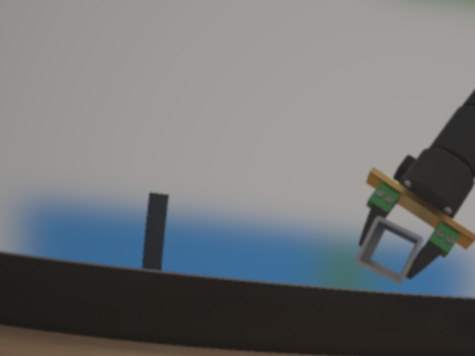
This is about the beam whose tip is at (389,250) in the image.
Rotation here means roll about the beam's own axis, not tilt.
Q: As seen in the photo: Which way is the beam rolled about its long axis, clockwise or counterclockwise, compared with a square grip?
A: counterclockwise

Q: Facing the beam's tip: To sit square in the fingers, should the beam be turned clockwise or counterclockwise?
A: clockwise
